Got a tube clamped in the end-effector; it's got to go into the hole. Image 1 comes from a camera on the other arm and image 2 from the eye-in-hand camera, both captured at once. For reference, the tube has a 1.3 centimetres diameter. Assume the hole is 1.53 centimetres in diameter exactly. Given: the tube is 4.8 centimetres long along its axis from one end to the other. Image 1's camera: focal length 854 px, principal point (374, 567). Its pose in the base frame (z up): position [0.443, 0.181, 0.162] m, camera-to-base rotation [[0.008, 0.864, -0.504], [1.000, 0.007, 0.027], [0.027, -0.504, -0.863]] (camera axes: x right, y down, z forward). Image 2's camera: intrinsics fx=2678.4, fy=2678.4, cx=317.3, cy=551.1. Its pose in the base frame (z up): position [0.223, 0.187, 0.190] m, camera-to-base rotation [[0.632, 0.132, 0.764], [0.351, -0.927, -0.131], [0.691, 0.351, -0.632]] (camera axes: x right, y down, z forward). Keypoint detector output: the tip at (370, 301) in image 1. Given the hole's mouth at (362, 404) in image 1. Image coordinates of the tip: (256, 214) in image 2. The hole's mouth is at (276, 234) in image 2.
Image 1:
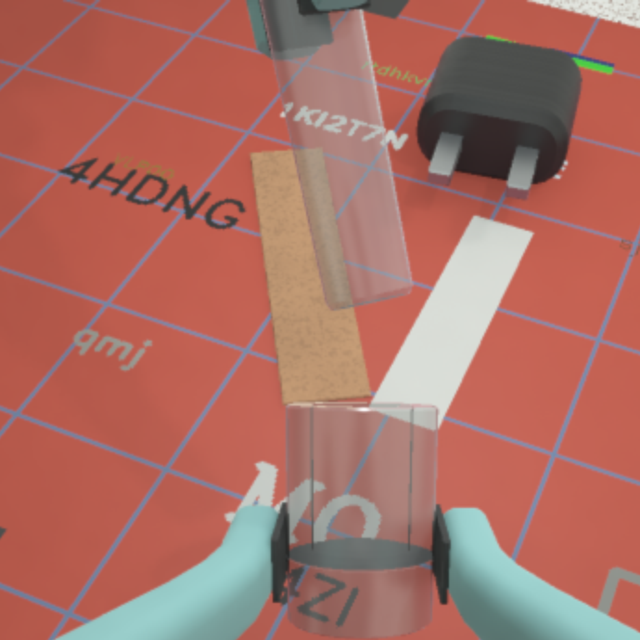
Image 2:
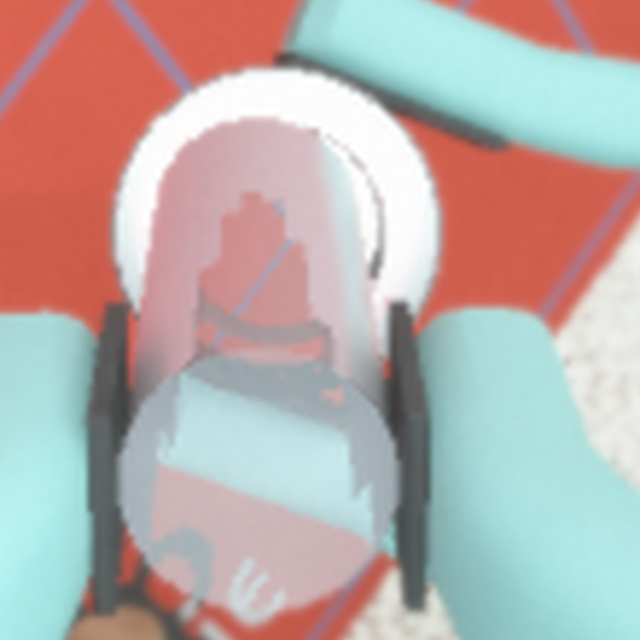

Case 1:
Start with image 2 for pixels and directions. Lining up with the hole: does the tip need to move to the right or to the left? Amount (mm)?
Right, 1.2 mm

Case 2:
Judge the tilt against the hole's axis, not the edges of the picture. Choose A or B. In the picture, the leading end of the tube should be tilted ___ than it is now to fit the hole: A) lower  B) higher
A

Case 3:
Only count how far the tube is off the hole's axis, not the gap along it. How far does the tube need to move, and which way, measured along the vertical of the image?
1.7 mm toward the bottom

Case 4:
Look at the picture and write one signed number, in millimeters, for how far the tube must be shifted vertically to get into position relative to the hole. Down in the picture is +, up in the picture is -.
+1.7 mm
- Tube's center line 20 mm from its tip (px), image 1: (341, 154)
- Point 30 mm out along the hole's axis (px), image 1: (364, 188)
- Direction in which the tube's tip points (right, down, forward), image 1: [0.21, 0.93, 0.32]
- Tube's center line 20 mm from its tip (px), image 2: (257, 306)
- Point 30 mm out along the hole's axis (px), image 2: (275, 248)
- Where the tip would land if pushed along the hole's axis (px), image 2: (258, 209)
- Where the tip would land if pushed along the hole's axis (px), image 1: (369, 404)

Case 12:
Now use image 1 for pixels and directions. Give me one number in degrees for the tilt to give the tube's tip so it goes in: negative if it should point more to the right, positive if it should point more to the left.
+12.6°

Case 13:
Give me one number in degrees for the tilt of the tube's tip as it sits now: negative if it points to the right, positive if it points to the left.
-12.6°
